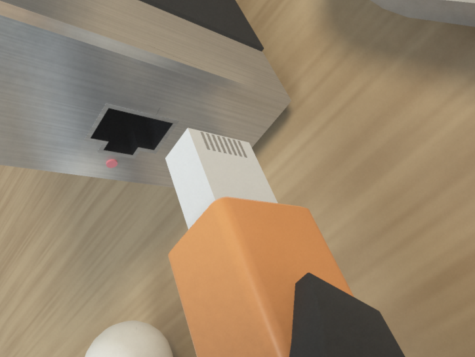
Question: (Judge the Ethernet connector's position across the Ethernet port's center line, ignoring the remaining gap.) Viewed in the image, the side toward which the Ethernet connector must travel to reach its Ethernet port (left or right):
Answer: Left

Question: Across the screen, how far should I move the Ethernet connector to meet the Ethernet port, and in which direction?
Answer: 10.4 mm to the left

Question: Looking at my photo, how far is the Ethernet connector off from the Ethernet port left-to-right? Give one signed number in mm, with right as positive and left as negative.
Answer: +10.4 mm

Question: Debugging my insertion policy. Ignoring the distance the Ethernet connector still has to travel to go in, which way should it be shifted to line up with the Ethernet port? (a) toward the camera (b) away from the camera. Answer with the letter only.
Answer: b

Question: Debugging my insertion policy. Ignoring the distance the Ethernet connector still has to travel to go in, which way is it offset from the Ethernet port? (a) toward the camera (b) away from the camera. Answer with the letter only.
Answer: a
